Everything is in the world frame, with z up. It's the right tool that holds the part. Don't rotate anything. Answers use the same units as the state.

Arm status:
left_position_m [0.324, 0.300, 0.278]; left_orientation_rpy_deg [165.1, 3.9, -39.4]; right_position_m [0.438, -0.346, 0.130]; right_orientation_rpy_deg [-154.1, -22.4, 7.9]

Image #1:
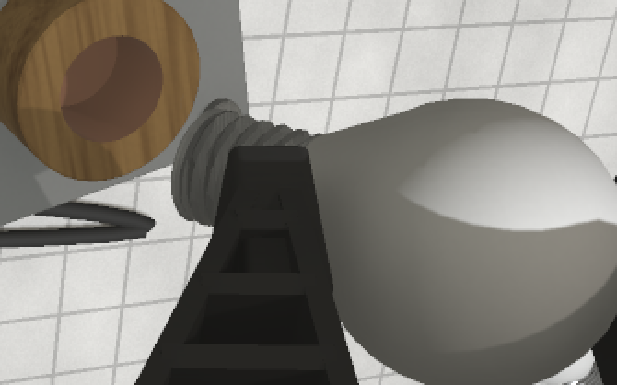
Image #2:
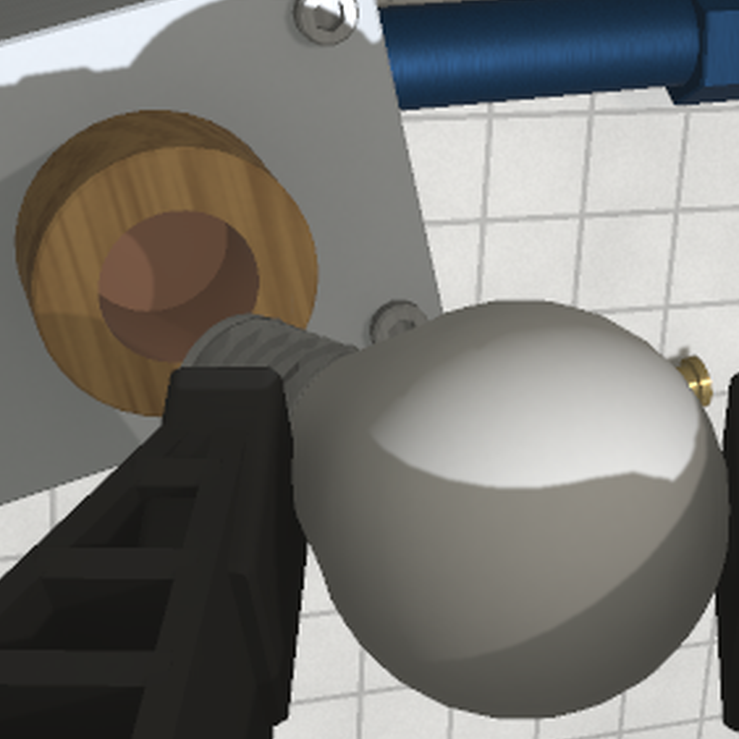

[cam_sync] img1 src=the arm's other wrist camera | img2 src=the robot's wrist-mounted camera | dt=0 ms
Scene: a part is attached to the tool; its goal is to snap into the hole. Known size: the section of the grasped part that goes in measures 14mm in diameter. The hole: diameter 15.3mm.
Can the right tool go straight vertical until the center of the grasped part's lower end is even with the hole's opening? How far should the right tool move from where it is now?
[0.000, 0.000, -0.025]

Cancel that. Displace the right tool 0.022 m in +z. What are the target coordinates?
[0.438, -0.346, 0.152]
